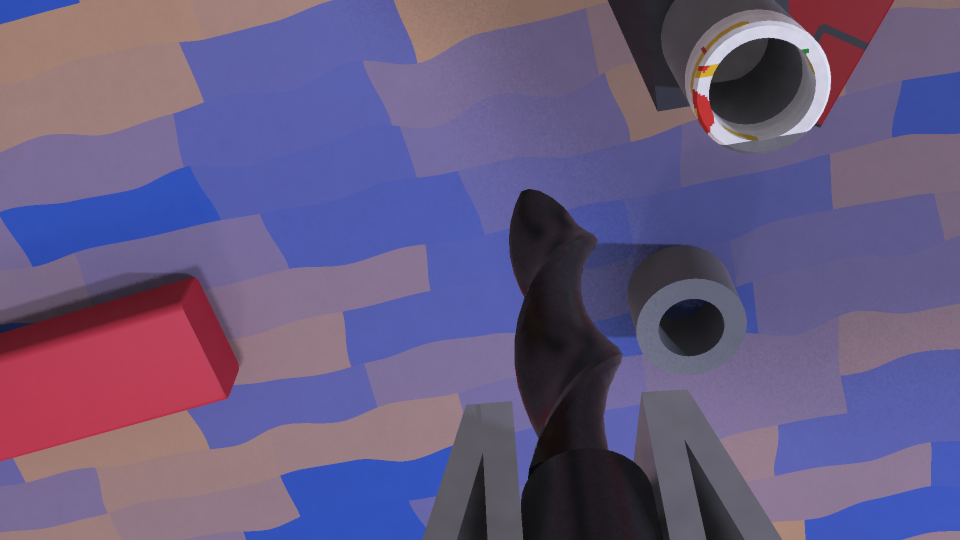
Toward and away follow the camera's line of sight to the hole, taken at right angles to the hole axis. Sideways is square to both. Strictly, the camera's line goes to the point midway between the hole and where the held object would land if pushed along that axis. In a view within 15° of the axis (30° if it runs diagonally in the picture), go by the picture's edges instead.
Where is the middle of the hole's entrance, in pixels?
(762, 90)
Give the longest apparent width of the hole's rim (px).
111 px
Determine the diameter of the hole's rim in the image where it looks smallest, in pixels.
98 px
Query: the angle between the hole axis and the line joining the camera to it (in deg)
22°
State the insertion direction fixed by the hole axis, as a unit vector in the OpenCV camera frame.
[0.00, -0.44, 0.90]
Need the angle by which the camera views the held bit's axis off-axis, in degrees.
24°
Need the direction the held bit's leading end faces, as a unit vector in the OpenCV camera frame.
[0.00, -0.44, 0.90]
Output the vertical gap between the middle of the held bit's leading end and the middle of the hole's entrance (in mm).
4 mm
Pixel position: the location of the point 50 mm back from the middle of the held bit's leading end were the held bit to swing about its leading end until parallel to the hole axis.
(589, 519)
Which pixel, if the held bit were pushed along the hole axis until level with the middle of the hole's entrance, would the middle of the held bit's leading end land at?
(548, 205)
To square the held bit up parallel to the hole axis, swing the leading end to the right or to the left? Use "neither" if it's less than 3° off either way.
neither
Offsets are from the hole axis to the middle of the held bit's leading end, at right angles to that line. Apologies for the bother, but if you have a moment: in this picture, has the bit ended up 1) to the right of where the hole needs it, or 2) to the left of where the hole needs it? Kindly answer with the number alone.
2
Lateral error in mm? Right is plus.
-26 mm
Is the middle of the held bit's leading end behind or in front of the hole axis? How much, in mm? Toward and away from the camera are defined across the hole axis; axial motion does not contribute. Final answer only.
behind, 3 mm
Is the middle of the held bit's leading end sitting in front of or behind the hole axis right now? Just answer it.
behind
